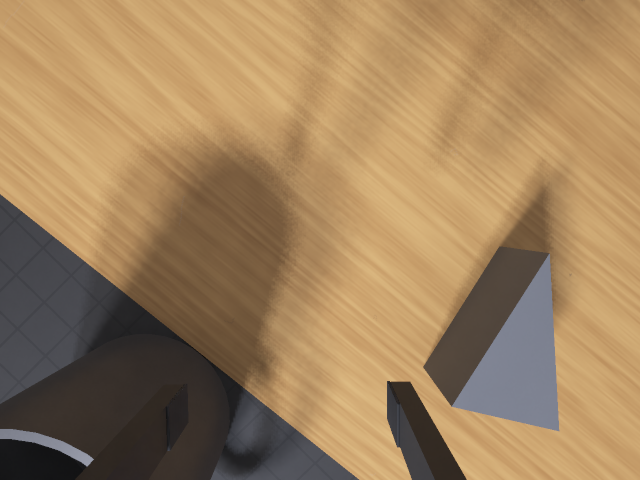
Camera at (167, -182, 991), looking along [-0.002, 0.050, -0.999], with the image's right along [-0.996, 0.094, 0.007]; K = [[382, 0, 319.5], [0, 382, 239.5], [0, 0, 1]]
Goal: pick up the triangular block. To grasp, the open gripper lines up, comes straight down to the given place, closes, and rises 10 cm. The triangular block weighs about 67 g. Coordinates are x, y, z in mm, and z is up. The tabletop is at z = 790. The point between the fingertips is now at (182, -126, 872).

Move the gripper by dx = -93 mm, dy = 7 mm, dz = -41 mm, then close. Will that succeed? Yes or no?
Yes

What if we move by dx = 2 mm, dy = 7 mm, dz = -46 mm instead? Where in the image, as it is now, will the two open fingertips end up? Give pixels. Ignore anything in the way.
(221, 367) and (365, 366)

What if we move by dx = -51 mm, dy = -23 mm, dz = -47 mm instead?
(335, 288) and (479, 286)

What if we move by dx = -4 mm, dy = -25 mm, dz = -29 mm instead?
(216, 302) and (378, 300)
